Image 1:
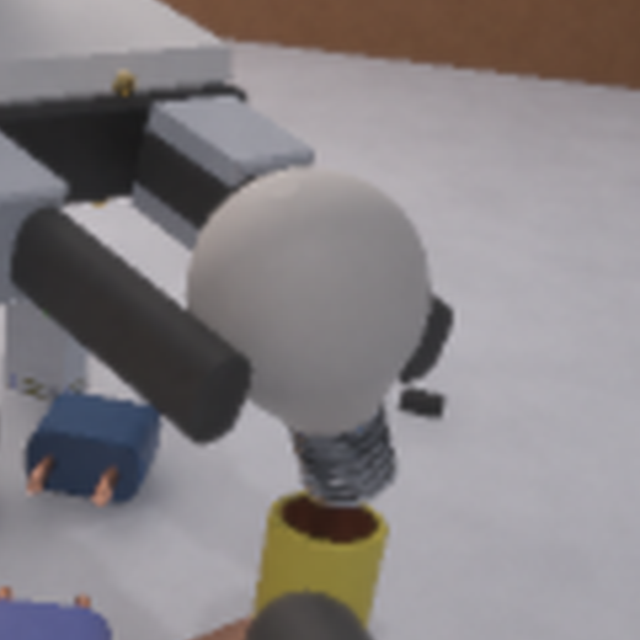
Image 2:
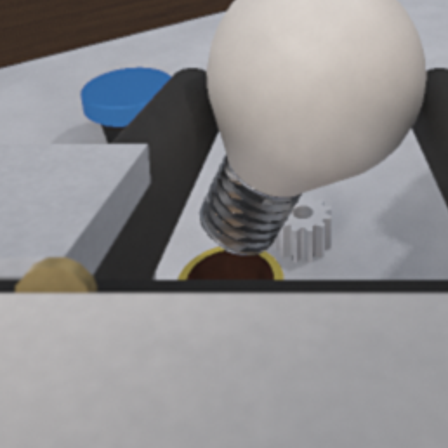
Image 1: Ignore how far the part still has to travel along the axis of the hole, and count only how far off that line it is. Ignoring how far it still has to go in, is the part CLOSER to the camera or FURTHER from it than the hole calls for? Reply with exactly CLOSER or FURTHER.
CLOSER

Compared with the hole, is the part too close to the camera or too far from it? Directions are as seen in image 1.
Too close

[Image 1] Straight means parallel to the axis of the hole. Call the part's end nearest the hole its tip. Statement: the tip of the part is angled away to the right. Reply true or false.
true

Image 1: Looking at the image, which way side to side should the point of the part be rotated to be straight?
Left

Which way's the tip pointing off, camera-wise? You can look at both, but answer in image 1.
Away from the camera.

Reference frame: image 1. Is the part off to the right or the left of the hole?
It's off to the right.
